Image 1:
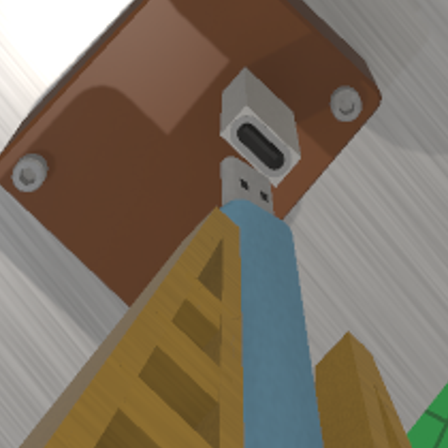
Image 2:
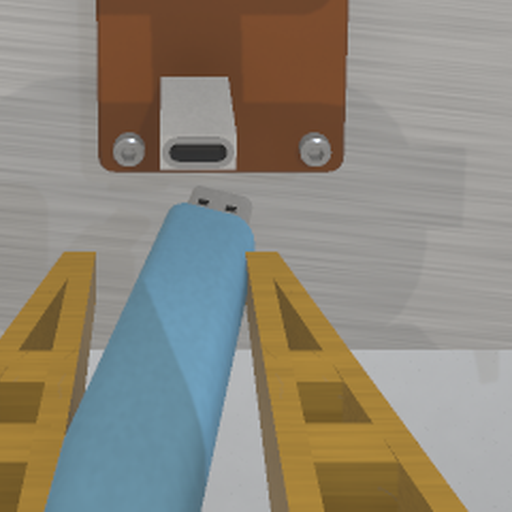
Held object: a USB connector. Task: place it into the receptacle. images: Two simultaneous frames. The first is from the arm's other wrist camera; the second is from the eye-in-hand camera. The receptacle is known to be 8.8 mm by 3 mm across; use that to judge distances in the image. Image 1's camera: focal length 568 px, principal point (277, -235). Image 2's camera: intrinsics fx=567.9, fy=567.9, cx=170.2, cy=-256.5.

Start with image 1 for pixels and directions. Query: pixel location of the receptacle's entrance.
(260, 146)

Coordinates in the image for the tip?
(245, 171)

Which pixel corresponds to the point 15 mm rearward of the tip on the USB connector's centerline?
(256, 303)

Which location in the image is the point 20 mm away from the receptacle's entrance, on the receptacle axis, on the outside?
(267, 250)

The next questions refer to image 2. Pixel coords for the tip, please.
(222, 199)

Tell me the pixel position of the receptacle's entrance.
(198, 152)

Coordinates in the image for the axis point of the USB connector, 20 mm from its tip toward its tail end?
(180, 324)

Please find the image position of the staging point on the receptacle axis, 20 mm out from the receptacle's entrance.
(206, 294)

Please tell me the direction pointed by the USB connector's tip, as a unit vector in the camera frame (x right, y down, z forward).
[0.30, 0.12, 0.95]

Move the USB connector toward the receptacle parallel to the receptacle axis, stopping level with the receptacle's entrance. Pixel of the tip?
(217, 149)

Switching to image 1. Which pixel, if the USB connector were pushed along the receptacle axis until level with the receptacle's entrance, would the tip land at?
(244, 135)

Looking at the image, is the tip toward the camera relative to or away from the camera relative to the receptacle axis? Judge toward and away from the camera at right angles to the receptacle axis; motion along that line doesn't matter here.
Toward

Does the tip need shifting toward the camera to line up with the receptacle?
No

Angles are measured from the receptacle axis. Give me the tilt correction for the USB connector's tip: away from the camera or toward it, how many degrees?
Away from the camera, 21°

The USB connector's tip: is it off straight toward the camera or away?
Toward, by 21°.

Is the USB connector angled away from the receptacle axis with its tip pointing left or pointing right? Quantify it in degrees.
3° left
